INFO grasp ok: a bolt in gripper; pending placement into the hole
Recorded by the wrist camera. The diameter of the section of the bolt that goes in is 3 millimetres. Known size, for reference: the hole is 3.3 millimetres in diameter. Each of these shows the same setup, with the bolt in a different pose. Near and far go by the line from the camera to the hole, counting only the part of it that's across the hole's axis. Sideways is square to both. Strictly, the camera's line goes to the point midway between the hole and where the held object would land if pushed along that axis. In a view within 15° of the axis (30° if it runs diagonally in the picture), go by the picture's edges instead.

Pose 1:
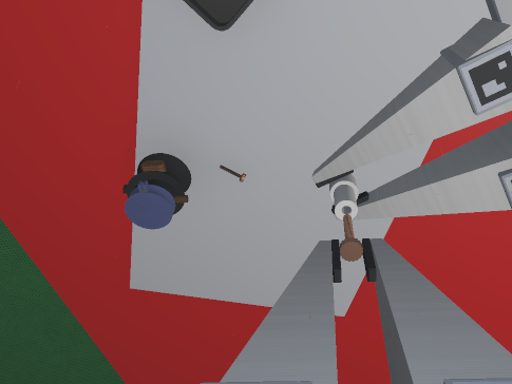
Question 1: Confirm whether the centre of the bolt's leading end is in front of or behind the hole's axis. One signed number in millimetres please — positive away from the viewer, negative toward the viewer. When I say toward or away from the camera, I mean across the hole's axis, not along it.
0.0
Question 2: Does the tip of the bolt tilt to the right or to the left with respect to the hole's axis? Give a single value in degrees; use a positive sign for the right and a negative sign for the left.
0
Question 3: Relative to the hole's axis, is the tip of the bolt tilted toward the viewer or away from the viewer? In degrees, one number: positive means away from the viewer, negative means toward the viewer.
0
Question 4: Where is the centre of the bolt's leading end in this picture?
(347, 217)
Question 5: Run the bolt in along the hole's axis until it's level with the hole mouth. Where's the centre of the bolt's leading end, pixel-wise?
(346, 210)

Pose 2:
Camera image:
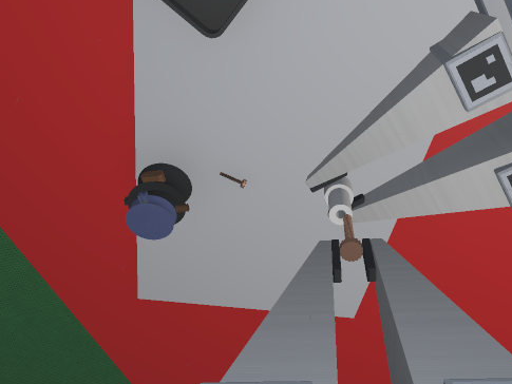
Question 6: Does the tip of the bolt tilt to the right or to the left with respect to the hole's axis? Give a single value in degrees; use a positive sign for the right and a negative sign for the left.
0
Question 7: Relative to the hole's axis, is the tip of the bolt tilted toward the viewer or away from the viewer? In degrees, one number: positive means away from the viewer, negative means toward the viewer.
0
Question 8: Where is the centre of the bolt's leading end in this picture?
(347, 217)
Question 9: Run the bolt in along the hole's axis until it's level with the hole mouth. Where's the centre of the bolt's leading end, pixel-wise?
(346, 214)

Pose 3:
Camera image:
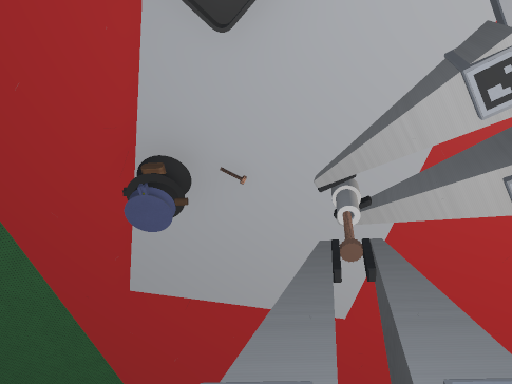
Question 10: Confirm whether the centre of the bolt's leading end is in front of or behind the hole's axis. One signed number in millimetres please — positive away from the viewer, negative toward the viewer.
-2.3
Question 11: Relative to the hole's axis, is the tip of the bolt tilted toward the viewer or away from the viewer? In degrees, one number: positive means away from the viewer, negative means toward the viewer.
-5
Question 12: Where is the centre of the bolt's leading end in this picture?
(346, 214)
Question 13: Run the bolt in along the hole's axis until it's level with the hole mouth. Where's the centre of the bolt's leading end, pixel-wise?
(346, 210)

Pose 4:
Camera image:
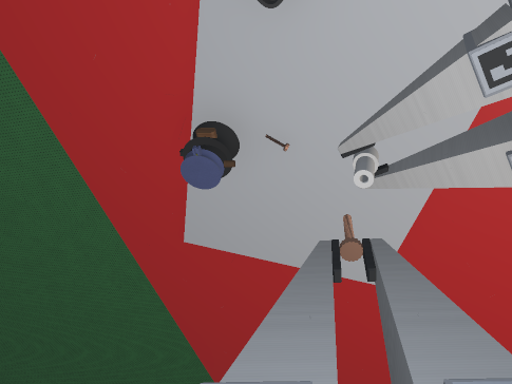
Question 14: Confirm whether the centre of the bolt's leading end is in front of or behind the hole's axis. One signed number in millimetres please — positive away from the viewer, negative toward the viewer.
1.7
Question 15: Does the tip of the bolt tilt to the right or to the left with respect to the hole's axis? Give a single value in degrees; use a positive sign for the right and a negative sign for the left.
-8
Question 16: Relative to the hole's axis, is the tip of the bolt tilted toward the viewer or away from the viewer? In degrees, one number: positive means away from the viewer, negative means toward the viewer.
5
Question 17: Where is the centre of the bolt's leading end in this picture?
(347, 217)
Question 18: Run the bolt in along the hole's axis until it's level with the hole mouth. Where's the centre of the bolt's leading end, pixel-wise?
(353, 181)

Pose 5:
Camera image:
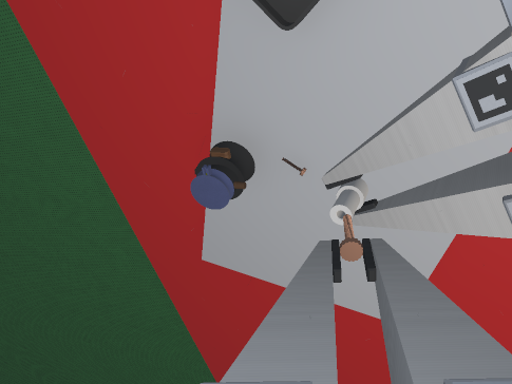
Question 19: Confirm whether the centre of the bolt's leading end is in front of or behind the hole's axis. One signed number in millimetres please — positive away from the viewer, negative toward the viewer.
-3.2
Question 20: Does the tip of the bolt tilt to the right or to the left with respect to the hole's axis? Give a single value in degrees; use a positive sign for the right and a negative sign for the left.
-15
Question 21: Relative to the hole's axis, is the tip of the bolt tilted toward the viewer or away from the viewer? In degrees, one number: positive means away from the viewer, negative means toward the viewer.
7
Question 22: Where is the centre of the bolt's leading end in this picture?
(347, 217)
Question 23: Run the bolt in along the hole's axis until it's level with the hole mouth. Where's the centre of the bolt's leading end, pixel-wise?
(350, 211)

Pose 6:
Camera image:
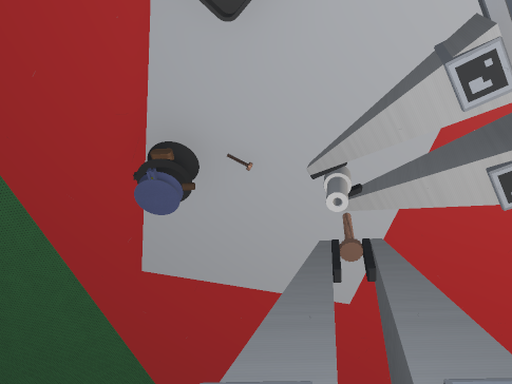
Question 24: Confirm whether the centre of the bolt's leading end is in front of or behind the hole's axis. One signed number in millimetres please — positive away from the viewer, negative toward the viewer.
-0.2
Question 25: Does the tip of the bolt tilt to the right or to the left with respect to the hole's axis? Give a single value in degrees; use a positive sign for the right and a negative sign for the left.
-3
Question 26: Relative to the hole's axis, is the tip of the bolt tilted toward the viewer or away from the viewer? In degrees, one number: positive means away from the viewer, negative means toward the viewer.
0
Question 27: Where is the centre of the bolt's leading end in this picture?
(346, 216)
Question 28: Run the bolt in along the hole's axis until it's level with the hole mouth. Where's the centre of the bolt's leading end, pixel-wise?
(346, 201)

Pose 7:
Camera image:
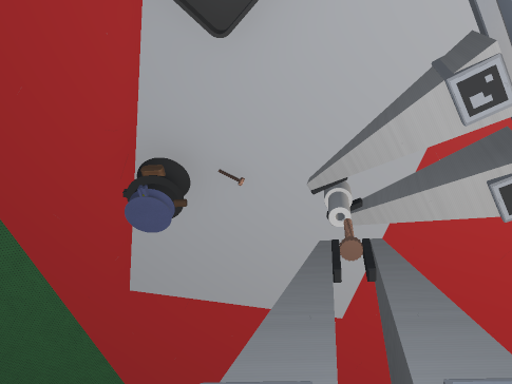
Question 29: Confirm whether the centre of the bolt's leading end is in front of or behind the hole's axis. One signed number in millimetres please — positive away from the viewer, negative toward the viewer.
-2.2
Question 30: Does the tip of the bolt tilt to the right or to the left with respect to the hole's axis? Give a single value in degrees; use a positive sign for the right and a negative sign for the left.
0
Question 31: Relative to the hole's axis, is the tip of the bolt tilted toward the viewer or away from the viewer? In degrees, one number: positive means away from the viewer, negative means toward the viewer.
5
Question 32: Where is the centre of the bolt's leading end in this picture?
(347, 221)
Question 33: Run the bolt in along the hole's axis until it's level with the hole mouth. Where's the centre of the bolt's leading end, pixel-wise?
(346, 211)

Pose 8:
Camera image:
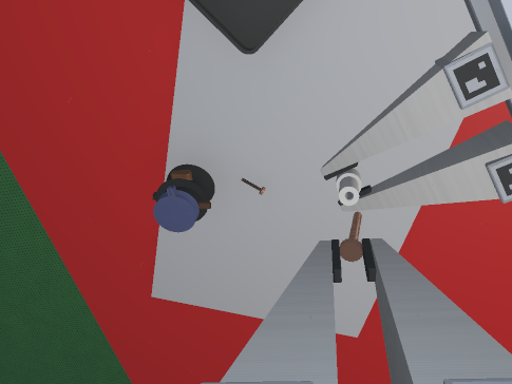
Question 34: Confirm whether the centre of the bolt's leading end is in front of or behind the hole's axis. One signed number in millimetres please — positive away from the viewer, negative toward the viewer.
-1.4
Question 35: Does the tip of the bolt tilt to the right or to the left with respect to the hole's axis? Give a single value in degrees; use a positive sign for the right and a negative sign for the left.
7
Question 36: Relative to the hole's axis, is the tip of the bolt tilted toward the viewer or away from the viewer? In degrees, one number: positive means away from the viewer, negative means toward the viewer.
-9
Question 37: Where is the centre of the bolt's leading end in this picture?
(357, 215)
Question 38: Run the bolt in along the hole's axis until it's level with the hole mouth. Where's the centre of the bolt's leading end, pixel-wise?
(356, 192)
